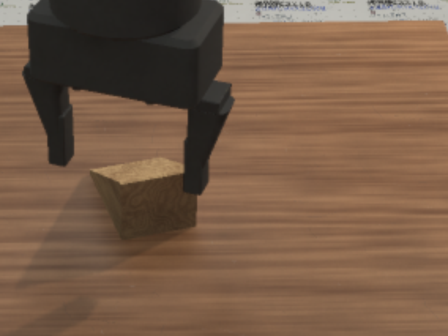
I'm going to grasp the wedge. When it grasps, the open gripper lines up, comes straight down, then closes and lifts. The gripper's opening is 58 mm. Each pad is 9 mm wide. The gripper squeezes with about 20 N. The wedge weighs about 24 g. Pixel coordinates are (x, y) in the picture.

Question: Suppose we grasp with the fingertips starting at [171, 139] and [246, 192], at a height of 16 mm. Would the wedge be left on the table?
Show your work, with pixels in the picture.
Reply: Way in: clear.
Between the pads: nothing. They close 7 mm to the side of it.
Answer: Yes
